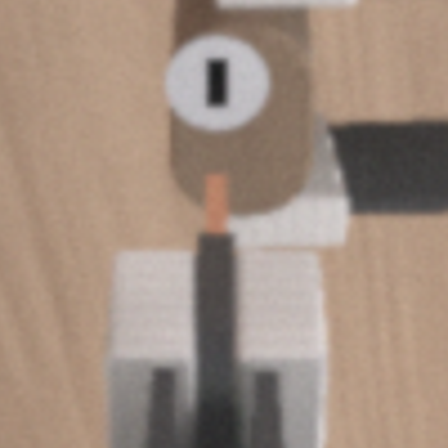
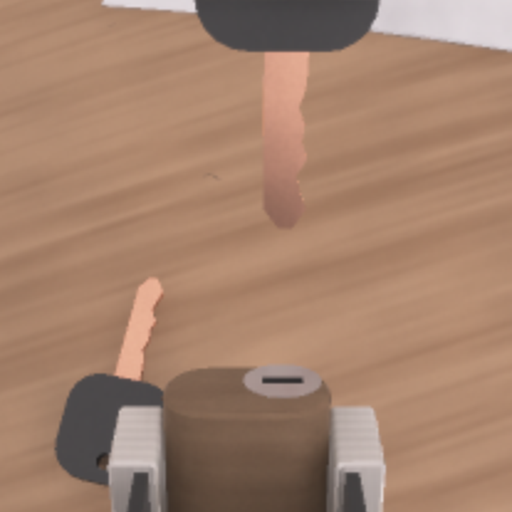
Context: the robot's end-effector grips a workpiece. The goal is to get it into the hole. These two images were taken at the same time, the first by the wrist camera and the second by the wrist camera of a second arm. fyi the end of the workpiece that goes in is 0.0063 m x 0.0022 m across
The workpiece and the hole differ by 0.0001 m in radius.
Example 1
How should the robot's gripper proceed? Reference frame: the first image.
It's lined up and straight, so slide it straight in.
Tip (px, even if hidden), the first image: [216, 185]
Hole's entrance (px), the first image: [217, 83]
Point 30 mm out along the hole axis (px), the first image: [216, 208]
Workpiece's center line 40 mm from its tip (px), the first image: [215, 403]
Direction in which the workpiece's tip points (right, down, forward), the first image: [0.01, -0.45, 0.89]
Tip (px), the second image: [284, 227]
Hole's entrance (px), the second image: [282, 380]
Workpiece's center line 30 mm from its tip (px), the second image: [286, 24]
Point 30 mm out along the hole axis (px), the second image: [285, 194]
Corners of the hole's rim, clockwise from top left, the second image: [261, 377], [302, 377], [303, 384], [261, 384]
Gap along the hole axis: 25 mm
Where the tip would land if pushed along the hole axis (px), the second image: [282, 380]
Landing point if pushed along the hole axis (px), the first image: [217, 83]

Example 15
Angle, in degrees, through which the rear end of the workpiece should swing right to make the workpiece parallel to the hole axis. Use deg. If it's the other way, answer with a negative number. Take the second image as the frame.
0
